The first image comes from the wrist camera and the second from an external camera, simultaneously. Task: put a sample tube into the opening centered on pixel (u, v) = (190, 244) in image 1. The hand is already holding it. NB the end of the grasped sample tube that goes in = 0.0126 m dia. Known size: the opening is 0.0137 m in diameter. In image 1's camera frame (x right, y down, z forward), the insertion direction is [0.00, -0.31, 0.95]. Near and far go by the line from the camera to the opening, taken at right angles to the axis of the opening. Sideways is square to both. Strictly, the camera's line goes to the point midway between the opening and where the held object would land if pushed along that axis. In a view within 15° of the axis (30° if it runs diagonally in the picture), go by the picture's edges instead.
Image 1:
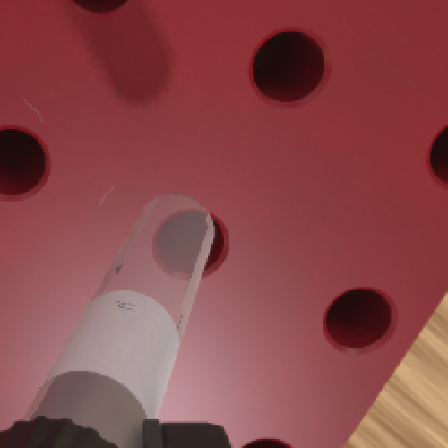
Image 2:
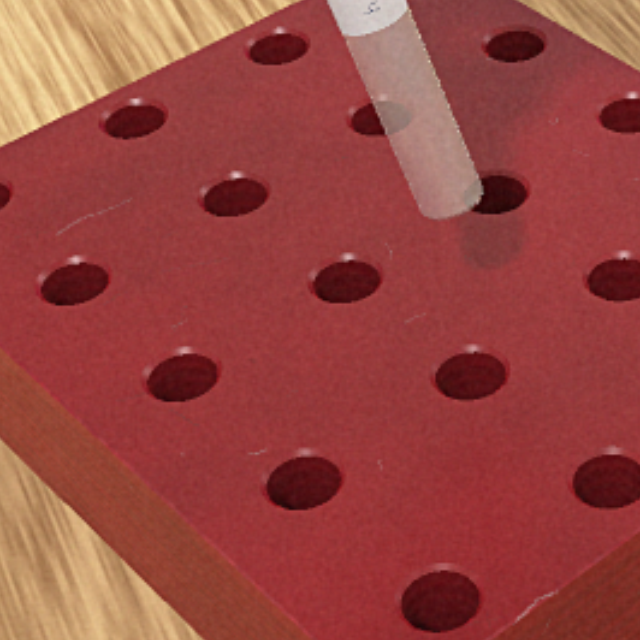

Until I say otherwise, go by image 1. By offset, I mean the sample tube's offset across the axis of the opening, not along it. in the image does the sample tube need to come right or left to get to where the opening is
right

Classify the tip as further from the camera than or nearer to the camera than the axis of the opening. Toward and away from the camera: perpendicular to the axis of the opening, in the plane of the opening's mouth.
Nearer

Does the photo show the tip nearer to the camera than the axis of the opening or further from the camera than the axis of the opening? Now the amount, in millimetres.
Nearer, 16.4 mm

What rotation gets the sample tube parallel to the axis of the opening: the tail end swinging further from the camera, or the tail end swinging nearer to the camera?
Further

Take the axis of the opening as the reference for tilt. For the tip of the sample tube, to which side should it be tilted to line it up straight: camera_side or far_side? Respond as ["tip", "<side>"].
["tip", "camera_side"]
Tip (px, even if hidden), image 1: (176, 227)
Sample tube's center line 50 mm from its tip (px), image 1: (110, 376)
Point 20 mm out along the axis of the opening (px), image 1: (207, 287)
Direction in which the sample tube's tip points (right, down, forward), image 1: [0.28, -0.29, 0.92]
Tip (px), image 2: (453, 203)
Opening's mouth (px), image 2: (470, 372)
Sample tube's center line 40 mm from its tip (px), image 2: (374, 17)
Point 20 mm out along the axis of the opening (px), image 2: (459, 293)
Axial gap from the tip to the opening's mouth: 28.5 mm
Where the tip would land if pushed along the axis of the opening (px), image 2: (468, 315)
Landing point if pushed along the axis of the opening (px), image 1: (157, 175)
